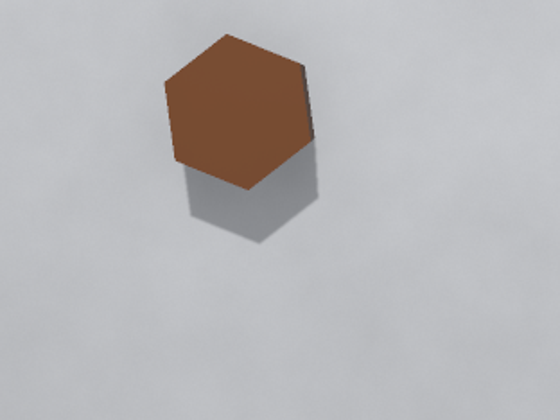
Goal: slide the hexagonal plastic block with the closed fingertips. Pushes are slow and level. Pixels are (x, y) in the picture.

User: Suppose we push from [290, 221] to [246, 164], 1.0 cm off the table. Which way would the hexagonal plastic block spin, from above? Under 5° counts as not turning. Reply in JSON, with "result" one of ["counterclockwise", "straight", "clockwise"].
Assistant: {"result": "clockwise"}
